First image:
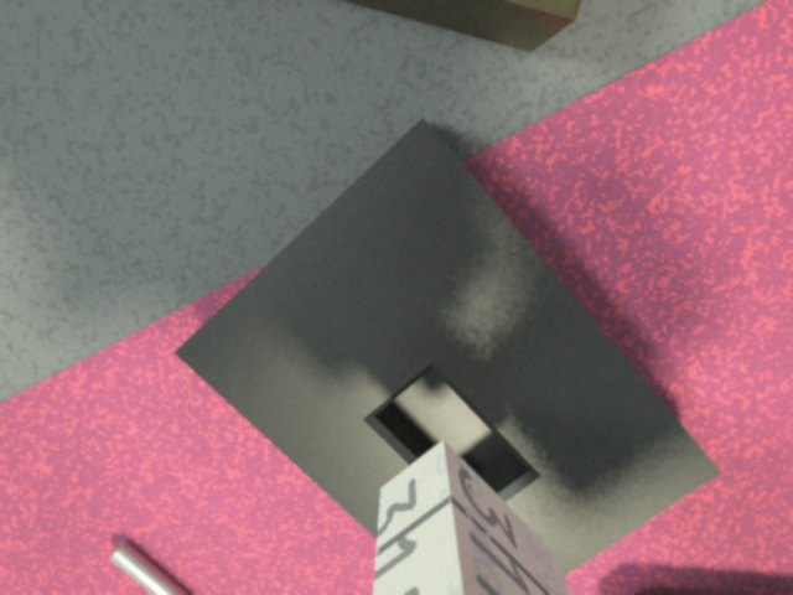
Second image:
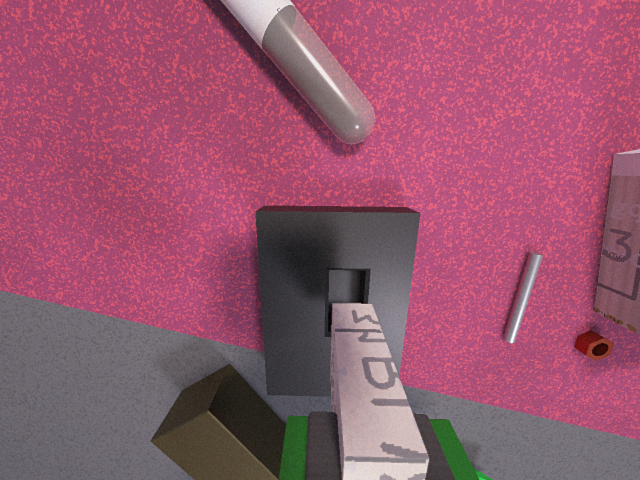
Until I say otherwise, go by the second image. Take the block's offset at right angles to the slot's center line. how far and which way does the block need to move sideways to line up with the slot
1.1 mm right
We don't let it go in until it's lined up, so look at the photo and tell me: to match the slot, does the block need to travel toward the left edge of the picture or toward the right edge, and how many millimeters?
Toward the right edge, 1.1 mm
